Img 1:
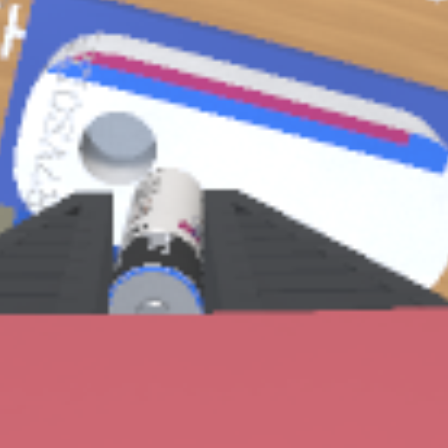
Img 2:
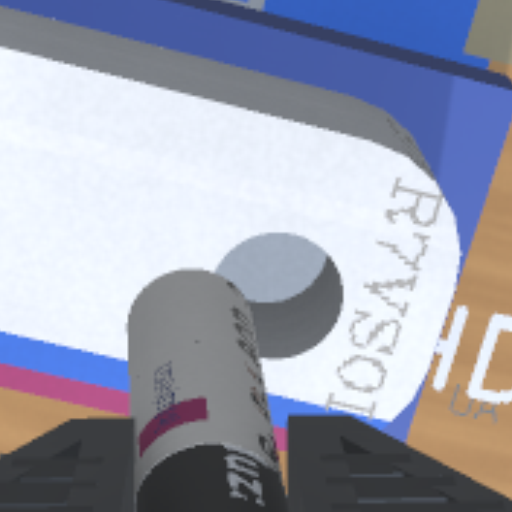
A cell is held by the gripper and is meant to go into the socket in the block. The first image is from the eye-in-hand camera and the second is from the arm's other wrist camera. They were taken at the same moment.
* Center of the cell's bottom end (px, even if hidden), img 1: [168, 201]
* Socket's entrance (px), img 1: [117, 149]
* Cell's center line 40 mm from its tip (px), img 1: [155, 299]
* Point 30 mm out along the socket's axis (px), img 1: [105, 211]
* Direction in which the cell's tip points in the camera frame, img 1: [0.04, -0.26, 0.97]
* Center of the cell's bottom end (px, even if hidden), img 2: [189, 325]
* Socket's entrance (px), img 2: [276, 296]
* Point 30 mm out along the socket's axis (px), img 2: [299, 427]
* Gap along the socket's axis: 16.1 mm
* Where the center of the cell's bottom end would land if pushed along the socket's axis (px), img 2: [187, 263]
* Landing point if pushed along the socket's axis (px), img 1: [169, 168]
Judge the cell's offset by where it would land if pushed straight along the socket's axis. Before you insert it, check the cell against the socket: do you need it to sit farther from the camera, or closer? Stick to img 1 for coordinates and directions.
Closer
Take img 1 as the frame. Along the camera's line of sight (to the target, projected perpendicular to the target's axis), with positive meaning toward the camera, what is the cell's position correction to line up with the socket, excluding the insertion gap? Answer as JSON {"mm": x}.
{"mm": 2.4}
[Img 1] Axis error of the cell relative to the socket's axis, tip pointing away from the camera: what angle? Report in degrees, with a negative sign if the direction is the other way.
3
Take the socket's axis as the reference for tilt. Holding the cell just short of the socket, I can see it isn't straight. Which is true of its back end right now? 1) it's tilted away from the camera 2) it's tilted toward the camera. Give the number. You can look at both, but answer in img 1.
2
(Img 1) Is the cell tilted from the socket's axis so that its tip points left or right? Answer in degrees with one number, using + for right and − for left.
2
